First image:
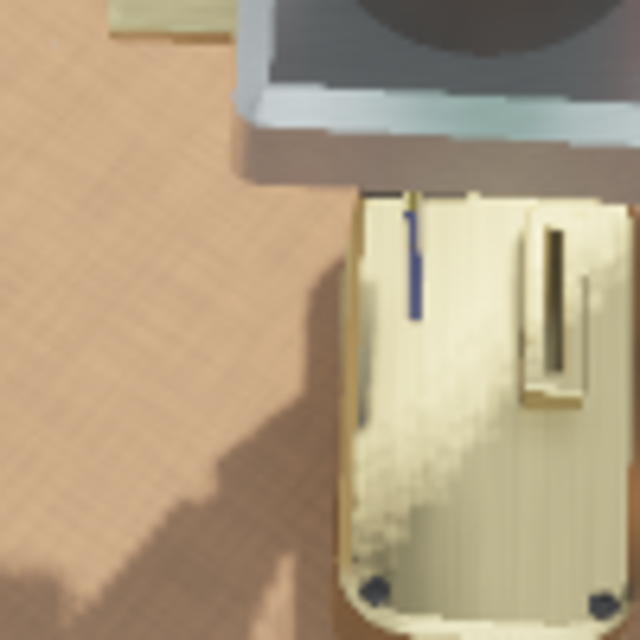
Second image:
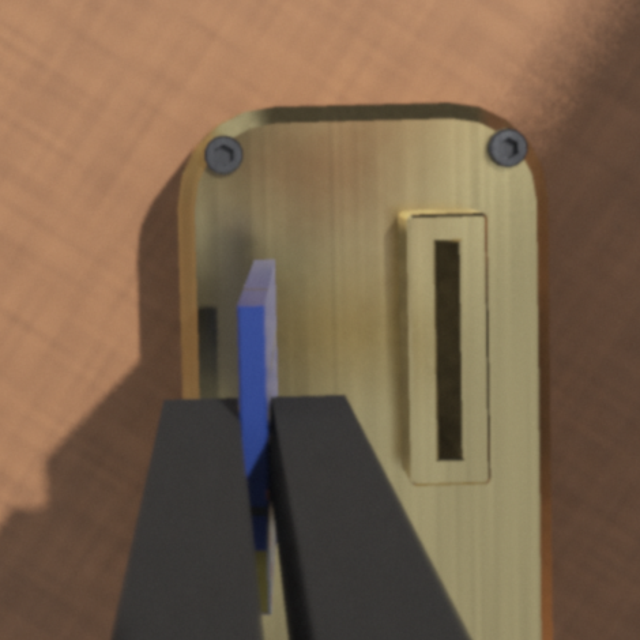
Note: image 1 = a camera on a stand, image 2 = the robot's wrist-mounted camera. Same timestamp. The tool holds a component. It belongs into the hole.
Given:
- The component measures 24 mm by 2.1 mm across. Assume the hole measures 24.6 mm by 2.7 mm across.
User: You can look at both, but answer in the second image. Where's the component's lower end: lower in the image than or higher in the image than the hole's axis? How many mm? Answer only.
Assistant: Lower, 0.4 mm
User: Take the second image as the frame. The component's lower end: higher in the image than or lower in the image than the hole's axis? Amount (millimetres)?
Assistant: Lower, 0.4 mm
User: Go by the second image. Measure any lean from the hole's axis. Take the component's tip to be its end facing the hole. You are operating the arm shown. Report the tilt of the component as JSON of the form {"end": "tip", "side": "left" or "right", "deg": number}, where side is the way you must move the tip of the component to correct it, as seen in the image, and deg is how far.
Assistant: {"end": "tip", "side": "left", "deg": 6}
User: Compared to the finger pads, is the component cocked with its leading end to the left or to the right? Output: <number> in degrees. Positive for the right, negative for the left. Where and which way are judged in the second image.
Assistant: +6
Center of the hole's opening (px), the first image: (555, 299)
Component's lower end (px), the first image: (417, 254)
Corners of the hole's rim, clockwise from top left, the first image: (547, 227), (565, 228), (563, 372), (544, 371)
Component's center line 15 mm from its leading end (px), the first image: (416, 202)
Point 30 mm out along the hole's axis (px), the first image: (578, 197)
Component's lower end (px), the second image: (267, 375)
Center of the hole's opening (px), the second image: (449, 350)
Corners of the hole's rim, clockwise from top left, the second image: (435, 242), (460, 241), (463, 458), (439, 458)
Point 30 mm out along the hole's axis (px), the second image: (524, 415)
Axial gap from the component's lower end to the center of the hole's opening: 11.0 mm
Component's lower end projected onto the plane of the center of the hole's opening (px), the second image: (260, 354)
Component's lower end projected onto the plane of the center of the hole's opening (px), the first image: (411, 290)
